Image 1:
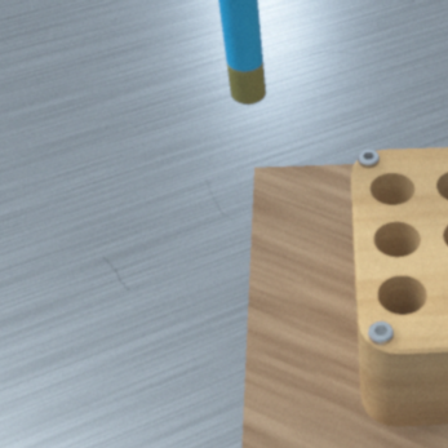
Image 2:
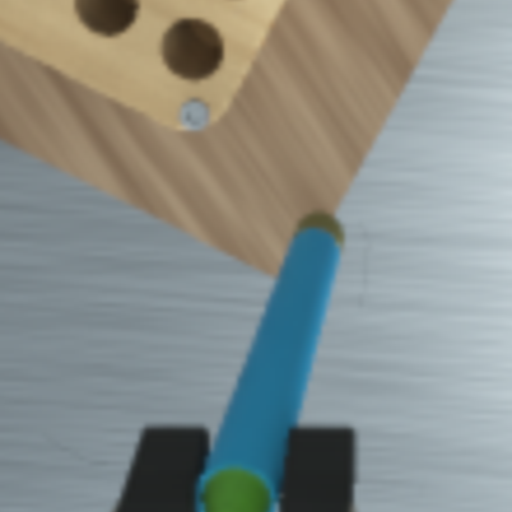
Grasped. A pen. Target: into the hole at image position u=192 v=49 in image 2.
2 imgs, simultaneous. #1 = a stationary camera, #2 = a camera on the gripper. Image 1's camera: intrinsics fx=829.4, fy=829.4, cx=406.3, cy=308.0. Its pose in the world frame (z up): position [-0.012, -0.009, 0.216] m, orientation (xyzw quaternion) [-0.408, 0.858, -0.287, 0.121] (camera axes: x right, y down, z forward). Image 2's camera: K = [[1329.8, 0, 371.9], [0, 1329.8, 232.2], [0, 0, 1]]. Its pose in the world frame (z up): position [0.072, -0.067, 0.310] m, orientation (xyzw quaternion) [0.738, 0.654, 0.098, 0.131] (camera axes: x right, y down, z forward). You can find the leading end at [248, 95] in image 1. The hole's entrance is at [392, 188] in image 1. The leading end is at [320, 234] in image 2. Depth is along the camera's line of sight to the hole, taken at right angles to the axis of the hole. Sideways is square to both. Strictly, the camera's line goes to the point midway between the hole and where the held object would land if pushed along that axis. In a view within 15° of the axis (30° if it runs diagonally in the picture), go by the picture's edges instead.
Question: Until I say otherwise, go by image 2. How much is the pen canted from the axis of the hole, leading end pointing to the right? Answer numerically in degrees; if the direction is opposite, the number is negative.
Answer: 2

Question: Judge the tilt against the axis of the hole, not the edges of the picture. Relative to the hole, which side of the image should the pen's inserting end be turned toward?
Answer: Left

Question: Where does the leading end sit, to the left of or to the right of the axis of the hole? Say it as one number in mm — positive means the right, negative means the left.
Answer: 37.6

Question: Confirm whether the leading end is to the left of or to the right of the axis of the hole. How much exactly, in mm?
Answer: Right, 37.6 mm

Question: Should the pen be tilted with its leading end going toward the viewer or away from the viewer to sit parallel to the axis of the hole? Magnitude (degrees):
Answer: Toward, 1°

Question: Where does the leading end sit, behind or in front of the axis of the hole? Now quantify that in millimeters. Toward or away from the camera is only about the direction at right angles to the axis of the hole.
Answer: Behind, 18.1 mm
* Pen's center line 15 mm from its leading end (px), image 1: [243, 50]
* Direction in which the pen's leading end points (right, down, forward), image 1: [-0.07, 0.58, 0.81]
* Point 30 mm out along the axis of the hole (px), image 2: [166, 81]
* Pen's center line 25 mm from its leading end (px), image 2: [306, 275]
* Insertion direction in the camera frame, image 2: [0.03, -0.32, 0.95]
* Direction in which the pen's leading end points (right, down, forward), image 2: [0.05, -0.29, 0.96]
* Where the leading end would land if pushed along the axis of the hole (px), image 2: [326, 199]
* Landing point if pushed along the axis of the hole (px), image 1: [258, 156]

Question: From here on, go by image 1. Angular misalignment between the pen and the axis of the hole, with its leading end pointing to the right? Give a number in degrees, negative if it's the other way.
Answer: -2
